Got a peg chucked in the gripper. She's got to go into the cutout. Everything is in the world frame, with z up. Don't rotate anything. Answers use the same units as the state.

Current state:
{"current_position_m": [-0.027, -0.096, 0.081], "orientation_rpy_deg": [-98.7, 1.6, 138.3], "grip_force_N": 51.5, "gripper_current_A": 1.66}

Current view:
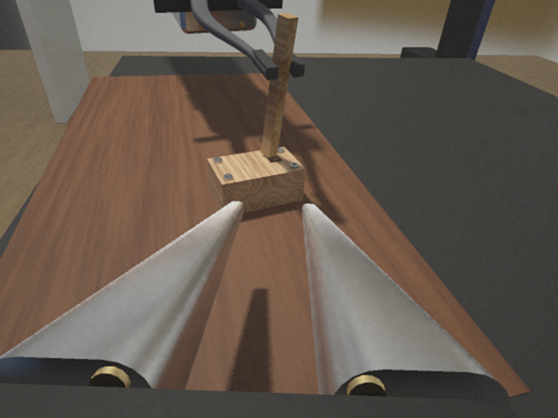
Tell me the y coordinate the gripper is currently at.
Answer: -0.096 m
